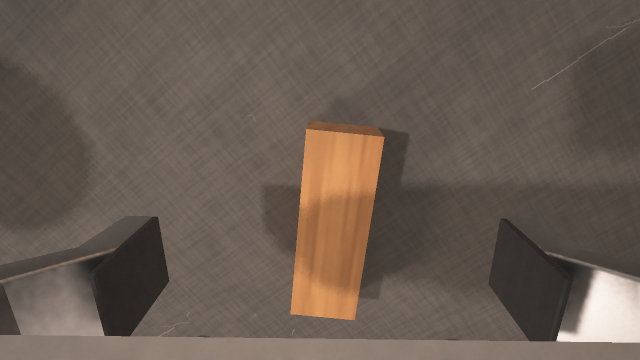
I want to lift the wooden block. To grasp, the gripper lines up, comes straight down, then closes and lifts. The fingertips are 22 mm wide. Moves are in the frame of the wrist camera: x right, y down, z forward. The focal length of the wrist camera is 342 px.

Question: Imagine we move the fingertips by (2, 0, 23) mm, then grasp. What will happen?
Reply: The fingers miss it, and close on air.
